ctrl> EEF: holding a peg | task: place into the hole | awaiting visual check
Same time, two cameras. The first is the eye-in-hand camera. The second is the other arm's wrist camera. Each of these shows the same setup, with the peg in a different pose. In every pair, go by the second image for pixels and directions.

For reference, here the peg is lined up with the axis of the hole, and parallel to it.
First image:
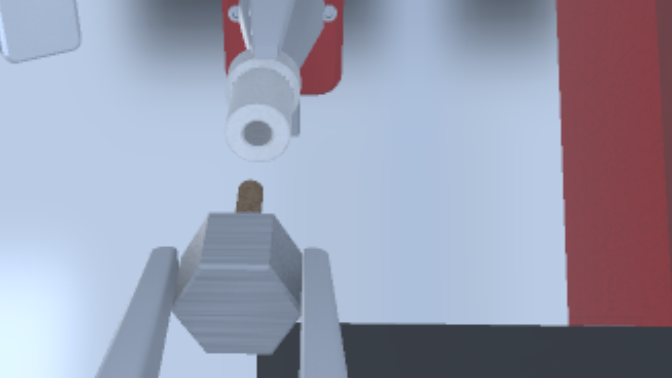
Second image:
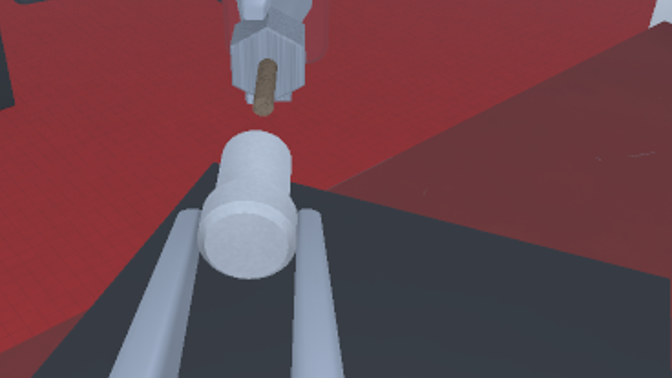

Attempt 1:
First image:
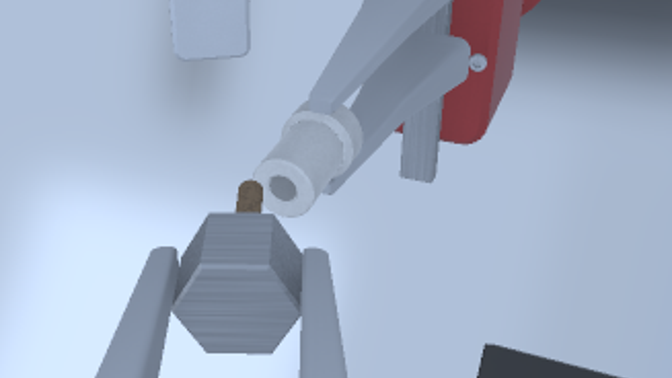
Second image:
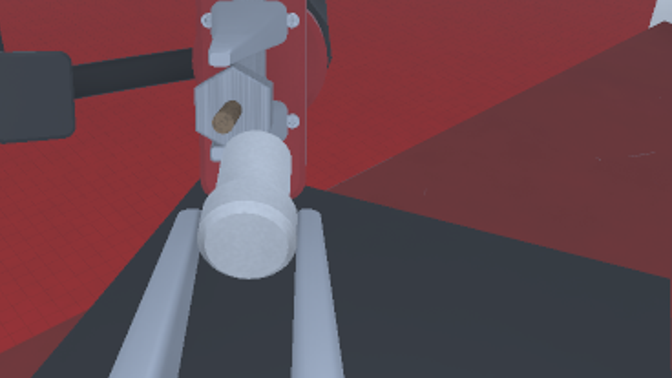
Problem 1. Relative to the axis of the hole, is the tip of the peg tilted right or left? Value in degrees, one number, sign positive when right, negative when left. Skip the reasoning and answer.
-4
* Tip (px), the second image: (222, 123)
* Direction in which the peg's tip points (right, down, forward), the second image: [0.00, 0.18, -0.98]

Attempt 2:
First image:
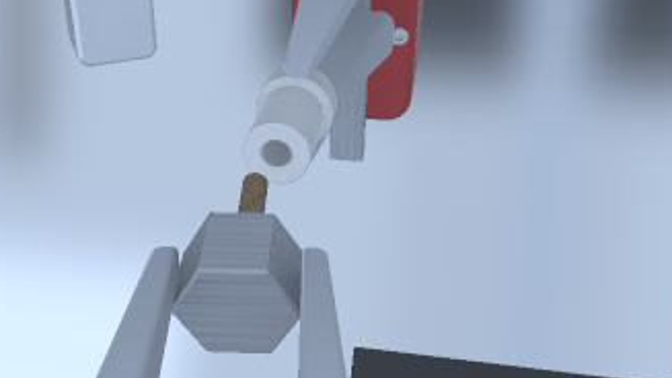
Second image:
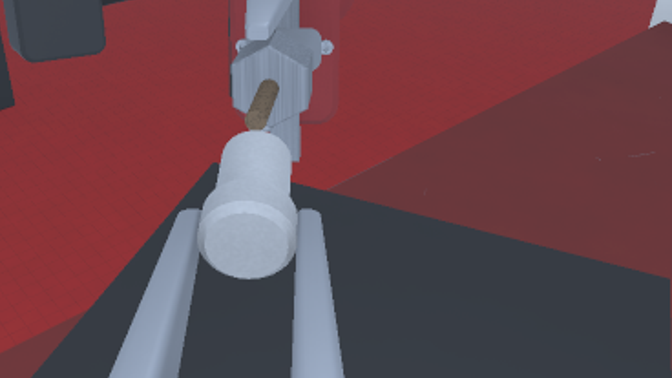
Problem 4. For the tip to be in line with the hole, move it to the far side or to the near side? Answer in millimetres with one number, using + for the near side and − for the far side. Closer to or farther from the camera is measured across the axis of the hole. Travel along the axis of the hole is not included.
-1.0
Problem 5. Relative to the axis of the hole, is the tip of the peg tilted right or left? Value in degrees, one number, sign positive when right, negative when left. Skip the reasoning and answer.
-6
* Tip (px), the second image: (255, 121)
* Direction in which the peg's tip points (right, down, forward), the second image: [-0.09, 0.41, -0.91]

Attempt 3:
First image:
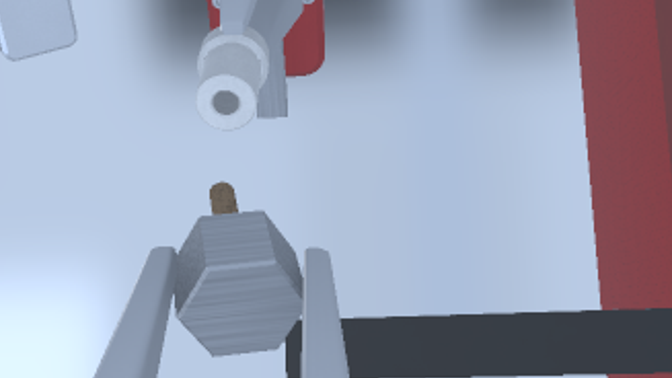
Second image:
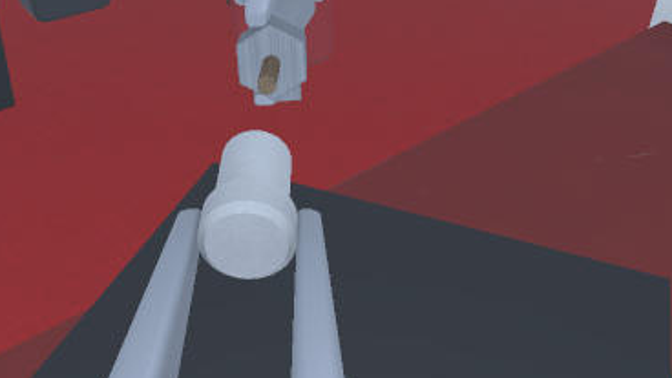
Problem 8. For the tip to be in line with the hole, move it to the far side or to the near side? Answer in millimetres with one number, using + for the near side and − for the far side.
2.3
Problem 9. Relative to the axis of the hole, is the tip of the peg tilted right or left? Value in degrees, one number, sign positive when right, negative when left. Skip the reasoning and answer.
-2
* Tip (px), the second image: (266, 85)
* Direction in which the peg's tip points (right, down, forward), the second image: [0.00, 0.35, -0.94]

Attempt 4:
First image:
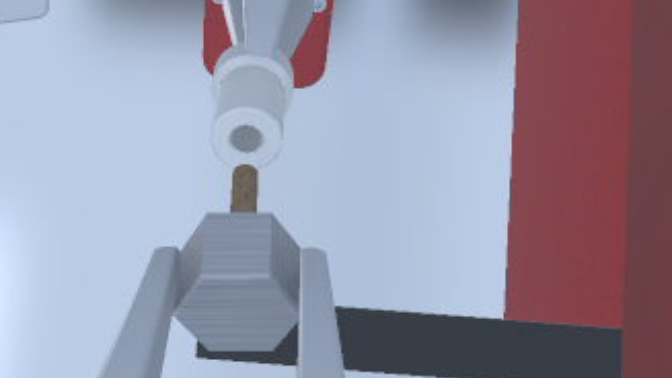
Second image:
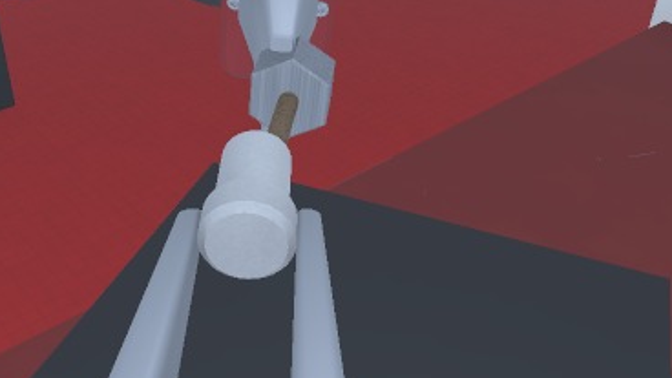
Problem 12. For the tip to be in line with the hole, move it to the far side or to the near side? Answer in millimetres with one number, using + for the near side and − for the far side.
0.0
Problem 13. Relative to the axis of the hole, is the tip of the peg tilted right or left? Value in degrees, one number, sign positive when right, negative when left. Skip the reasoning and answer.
-6
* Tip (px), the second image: (275, 144)
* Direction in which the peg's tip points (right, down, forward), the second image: [-0.11, 0.49, -0.86]
